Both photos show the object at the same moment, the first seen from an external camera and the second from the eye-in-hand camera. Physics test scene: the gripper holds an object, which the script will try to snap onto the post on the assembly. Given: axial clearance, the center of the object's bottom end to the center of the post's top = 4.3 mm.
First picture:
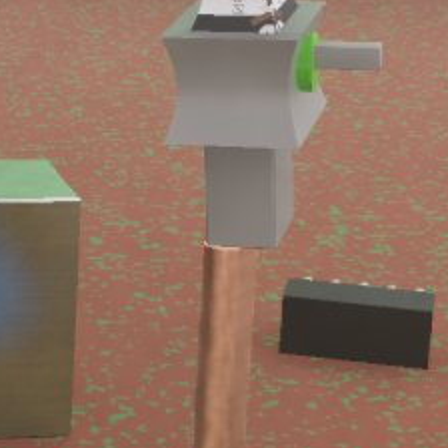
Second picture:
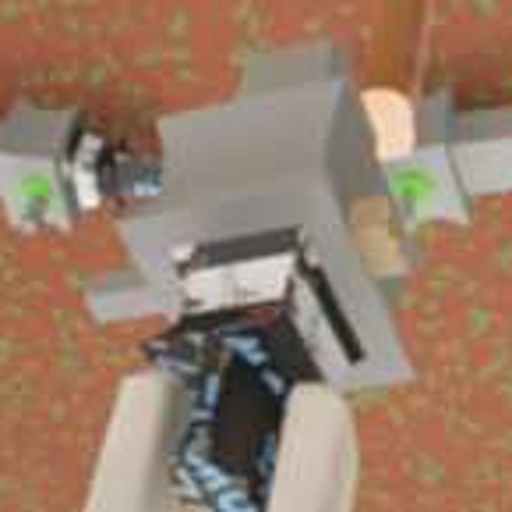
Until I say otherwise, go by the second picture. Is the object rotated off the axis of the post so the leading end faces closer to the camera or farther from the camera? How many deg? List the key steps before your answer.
Leading end at (315, 99)
50 mm back along its center line: (236, 467)
If it were straight, that would be at (220, 504)
The difference has a component of 35.6 px closer to the camera
At about 6.32 px/mm, that's 35.6 / 6.32 = 5.6 mm
Its tail end leans asin(5.6 / 50) = 6° that way, so its leading end points farther from the camera
Final answer: farther, 6°

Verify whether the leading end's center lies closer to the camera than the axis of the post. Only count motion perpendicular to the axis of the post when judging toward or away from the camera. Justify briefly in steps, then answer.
The second picture: leading end at (315, 99), post at (384, 124)
The first picture: leading end at (250, 231), post at (231, 241)
Let g be the gap along the axis, d the offset away from the second picture's camera, and s the offset to the right in the second picture
s ≈ -8.1 mm
In the second picture it looks -1.3 mm out along the axis: 0.67 g + 0.74 d + 0.03 s = -1.3
In the first picture it looks 1.6 mm out along the axis: 0.96 g + 0.21 d + 0.18 s = 1.6
Solving: g = 4.4 mm, d = -5.4 mm
Final answer: yes

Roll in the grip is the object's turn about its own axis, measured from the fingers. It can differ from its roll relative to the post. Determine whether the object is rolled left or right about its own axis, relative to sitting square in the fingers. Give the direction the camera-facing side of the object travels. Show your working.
Across its leading end, its midline runs from (270, 109) to (360, 89)
Square in the fingers, that would run from (267, 98) to (362, 100)
So it's rolled about 16° left
Final answer: left

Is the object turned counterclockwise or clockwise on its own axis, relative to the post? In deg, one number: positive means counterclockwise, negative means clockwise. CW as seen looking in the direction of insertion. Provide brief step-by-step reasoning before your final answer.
Across its leading end, its midline runs from (270, 109) to (360, 89)
Matched to the post, that would run from (267, 98) to (362, 100)
So it's rolled about 16° counterclockwise
Final answer: 16
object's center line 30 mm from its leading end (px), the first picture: (245, 32)
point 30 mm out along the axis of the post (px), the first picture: (244, 46)
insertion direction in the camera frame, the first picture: [-0.05, 0.97, 0.24]
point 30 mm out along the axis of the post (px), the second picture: (348, 331)
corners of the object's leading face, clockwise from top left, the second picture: (247, 55), (338, 33), (381, 141), (293, 160)
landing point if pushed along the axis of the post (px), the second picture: (321, 74)
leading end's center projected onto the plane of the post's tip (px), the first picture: (248, 259)
